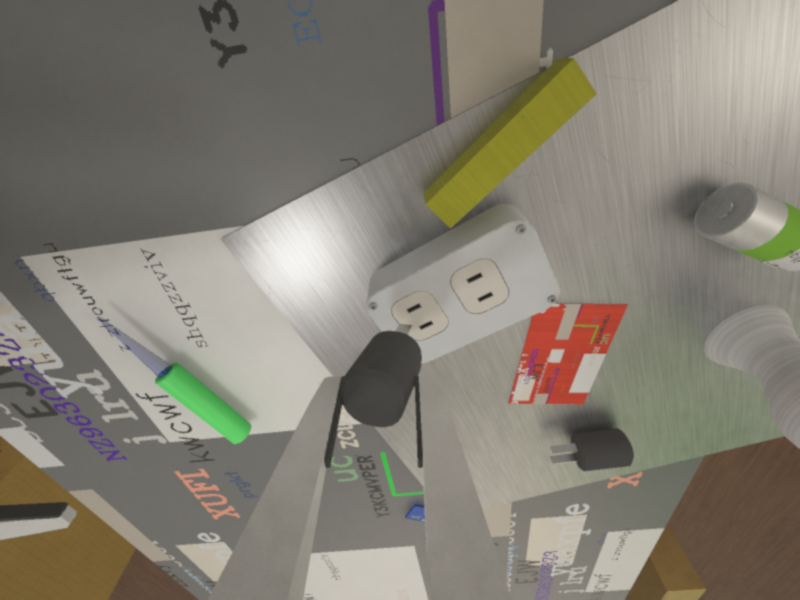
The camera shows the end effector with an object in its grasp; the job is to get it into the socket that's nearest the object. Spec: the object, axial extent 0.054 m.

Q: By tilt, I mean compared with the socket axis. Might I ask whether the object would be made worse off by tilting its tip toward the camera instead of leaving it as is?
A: No
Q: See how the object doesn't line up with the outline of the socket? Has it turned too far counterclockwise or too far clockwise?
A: clockwise
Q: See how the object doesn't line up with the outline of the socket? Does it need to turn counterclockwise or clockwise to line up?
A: counterclockwise
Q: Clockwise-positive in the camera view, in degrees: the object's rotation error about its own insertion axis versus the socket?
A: 31°
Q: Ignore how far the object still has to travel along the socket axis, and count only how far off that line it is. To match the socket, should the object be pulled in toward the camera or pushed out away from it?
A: Pulled in
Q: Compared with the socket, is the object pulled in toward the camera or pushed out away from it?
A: Pushed out
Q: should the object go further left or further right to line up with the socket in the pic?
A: further right
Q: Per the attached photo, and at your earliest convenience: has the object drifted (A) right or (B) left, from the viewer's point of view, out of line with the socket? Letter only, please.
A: B
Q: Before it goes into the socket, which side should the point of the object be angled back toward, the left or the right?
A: It should be angled back toward the left.
